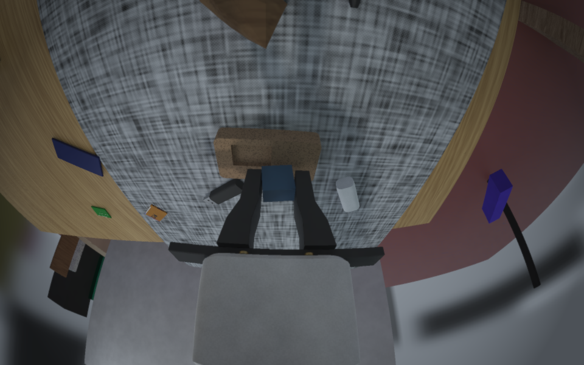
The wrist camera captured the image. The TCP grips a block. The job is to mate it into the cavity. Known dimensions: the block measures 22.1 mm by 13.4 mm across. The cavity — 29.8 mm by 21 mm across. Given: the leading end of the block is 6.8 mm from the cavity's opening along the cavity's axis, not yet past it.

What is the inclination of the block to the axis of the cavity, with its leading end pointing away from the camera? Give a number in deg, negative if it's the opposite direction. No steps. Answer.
0.0
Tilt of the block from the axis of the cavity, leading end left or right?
Left
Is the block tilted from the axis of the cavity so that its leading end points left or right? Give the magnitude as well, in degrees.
Left, 5.9 degrees
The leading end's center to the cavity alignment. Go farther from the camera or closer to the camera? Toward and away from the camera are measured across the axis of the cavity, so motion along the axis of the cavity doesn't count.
Closer
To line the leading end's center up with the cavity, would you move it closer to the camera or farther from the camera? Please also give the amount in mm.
Closer, 6.7 mm
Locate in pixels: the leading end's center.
(276,171)
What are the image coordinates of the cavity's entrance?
(251,156)
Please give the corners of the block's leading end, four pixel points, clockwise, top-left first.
(261,165), (291,164), (290,176), (262,178)
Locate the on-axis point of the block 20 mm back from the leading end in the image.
(278,192)
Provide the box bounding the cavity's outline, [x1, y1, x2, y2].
[230, 144, 271, 167]
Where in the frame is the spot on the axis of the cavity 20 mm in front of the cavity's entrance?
(248,175)
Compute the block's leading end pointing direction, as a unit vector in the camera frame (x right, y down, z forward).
[-0.12, -0.77, 0.63]
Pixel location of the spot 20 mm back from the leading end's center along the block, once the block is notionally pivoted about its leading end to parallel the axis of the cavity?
(275,192)
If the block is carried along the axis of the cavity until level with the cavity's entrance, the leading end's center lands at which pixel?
(276,165)
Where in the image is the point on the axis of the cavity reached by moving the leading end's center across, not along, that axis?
(250,162)
